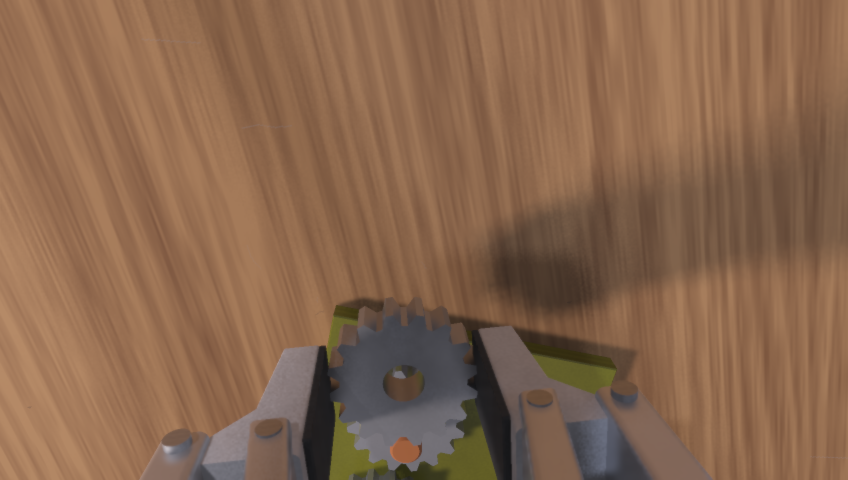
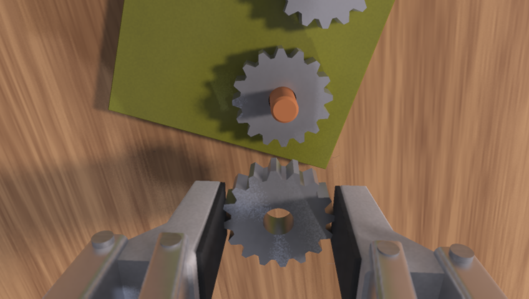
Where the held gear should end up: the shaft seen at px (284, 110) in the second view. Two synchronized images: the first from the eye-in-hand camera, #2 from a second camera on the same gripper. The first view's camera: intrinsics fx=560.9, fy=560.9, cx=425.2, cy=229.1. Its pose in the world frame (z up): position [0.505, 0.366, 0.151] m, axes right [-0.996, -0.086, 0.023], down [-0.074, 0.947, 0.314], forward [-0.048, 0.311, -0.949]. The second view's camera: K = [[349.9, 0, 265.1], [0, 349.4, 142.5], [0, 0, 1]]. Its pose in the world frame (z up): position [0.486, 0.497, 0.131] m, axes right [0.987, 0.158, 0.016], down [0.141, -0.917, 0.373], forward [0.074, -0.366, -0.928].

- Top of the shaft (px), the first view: (405, 451)
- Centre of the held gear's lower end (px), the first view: (402, 361)
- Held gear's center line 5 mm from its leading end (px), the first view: (403, 372)
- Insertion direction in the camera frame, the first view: [-0.02, -0.31, 0.95]
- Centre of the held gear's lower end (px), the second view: (278, 205)
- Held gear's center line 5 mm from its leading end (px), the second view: (278, 214)
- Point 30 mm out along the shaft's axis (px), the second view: (293, 148)
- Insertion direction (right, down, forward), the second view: [-0.02, -0.37, 0.93]
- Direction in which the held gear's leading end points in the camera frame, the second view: [0.03, -0.37, 0.93]
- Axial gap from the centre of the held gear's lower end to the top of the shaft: 5 mm
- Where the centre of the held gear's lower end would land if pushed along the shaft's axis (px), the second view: (277, 197)
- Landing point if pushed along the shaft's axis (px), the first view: (402, 349)

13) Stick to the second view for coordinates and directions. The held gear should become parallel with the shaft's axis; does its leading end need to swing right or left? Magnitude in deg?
Left, 3°

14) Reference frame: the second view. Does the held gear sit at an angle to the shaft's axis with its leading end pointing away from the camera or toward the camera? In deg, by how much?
Away, 1°

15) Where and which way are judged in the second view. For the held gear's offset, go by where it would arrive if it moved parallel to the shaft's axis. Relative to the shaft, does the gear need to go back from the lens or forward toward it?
Forward toward the lens, 30 mm.

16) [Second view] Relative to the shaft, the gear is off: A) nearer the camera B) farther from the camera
B
